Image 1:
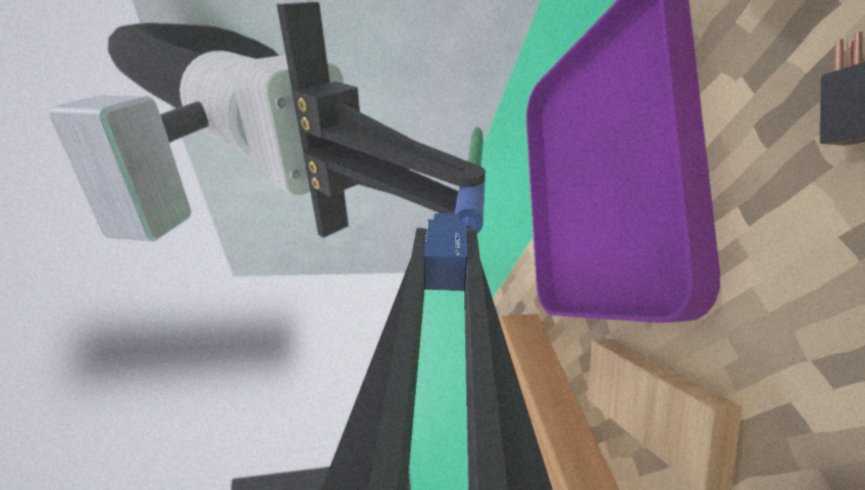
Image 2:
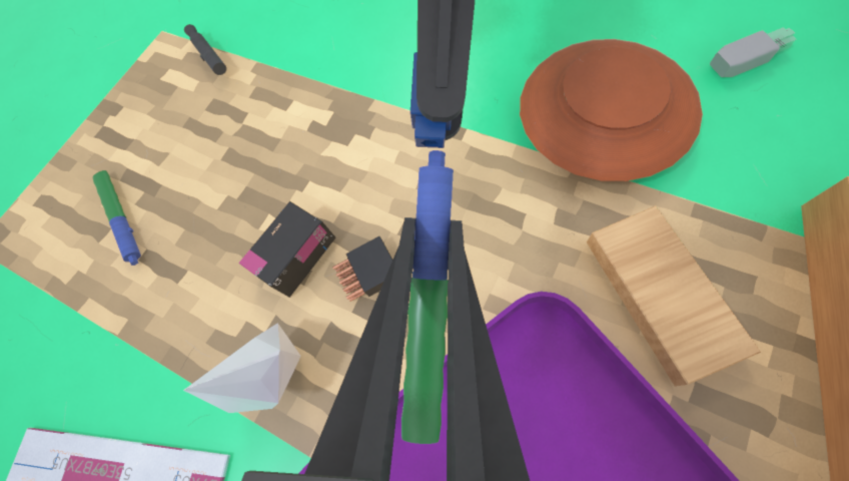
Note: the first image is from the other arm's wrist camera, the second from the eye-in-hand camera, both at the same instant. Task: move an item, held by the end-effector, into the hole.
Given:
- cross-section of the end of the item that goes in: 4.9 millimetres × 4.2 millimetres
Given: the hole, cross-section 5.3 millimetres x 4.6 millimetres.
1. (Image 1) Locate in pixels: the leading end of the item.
(467, 231)
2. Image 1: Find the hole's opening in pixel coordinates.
(446, 225)
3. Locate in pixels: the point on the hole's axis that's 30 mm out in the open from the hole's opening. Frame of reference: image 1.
(448, 182)
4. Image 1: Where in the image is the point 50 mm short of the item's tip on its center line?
(474, 166)
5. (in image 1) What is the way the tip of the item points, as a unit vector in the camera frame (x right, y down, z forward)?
[-0.12, 0.55, -0.83]
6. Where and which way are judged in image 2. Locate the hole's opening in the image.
(429, 143)
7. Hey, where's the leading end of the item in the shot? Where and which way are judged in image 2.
(437, 152)
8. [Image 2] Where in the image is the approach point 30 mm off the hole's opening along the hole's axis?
(423, 250)
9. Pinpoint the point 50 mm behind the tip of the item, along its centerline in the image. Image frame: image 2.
(427, 323)
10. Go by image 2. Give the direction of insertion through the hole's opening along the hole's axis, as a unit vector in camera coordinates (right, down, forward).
[0.06, -0.99, 0.12]
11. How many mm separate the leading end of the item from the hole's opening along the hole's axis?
0 mm
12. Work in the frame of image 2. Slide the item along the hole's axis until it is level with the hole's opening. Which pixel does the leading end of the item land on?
(437, 151)
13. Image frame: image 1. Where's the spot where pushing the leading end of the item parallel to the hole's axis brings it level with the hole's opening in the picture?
(467, 232)
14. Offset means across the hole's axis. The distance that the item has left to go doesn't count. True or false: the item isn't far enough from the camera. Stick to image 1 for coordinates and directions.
False
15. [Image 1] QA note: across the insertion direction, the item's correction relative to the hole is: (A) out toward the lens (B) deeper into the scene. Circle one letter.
A
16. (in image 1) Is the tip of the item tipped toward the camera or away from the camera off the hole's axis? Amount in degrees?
0°
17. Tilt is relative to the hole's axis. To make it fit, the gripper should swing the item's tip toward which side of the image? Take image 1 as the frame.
Right
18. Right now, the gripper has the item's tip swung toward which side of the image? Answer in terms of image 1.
Left
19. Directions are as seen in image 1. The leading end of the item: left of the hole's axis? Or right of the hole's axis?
Right
